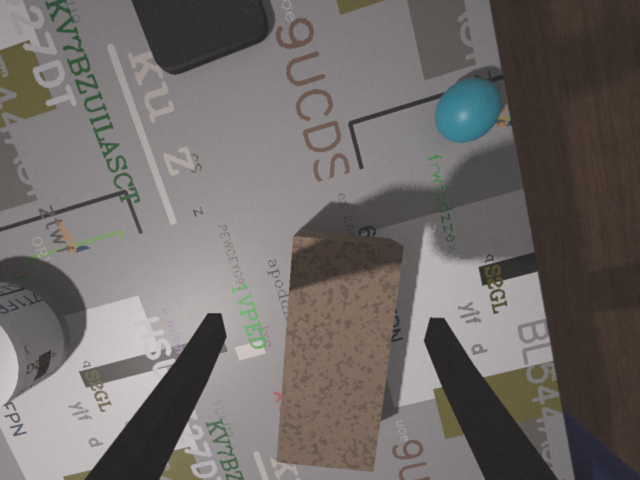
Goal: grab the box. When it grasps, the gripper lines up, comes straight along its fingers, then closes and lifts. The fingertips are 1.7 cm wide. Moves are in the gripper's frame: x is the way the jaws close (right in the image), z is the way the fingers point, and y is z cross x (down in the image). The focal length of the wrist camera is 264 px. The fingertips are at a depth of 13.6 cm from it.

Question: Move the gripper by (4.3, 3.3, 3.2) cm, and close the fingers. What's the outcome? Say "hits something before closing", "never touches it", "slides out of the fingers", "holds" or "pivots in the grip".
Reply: hits something before closing

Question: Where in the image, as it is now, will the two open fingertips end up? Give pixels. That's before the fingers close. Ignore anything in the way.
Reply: (310, 326) and (465, 329)

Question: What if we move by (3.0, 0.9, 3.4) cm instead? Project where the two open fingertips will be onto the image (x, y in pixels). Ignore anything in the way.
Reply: (291, 297) and (454, 300)

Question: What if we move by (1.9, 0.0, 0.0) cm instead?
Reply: (260, 326) and (463, 331)

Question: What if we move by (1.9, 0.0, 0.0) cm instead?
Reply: (261, 326) and (464, 330)

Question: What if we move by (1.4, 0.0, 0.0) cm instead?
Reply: (251, 326) and (454, 330)

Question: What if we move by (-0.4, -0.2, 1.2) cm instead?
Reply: (224, 306) and (413, 310)

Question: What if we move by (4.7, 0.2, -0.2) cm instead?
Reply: (313, 332) and (520, 336)

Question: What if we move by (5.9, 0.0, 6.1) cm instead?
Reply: (334, 263) and (482, 265)
